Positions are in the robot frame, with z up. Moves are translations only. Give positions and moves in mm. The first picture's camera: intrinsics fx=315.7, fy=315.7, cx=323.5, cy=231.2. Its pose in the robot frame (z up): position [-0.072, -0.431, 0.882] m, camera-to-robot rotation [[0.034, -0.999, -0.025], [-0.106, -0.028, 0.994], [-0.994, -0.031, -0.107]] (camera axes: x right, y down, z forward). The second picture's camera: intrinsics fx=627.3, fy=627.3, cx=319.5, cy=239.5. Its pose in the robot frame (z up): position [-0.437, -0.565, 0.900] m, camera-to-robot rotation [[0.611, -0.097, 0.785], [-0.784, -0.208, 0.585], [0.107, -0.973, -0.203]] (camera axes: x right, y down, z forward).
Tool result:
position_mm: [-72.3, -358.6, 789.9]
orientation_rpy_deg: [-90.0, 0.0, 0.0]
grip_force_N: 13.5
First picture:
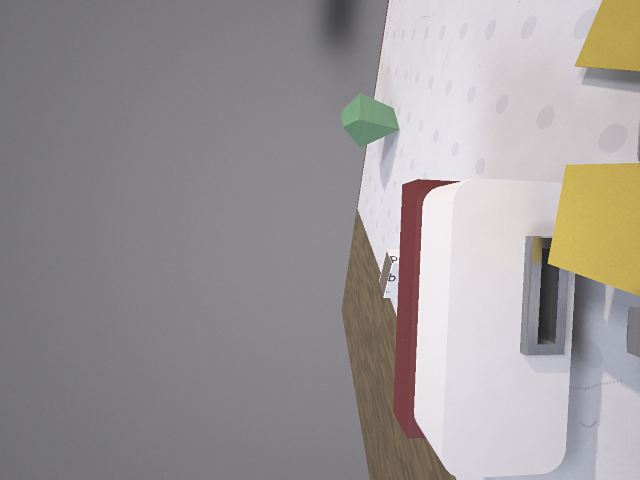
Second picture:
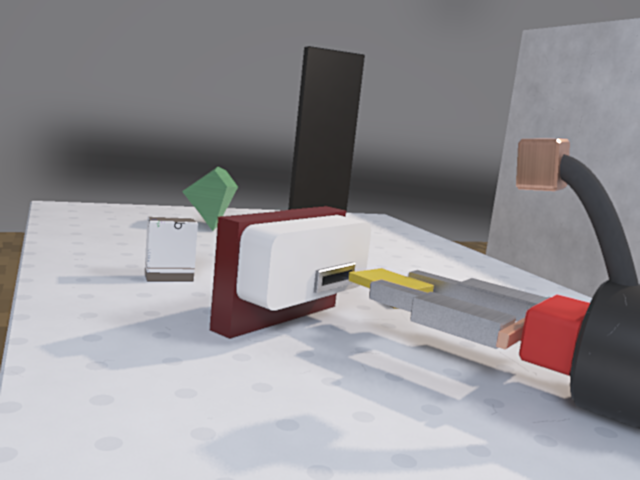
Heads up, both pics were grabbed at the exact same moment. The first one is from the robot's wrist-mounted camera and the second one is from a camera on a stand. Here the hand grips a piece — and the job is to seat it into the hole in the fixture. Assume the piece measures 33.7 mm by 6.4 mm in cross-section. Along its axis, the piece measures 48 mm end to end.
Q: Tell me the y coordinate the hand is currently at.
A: -358.6 mm
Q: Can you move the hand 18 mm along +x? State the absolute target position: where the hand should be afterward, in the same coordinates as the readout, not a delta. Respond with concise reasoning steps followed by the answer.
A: Now at [-72.3, -358.6, 789.9]
Move by [18.0, 0.0, 0.0]
x: -72.3 + 18.0 = -54.3
y: -358.6 + 0.0 = -358.6
z: 789.9 + 0.0 = 789.9
Final answer: [-54.3, -358.6, 789.9]
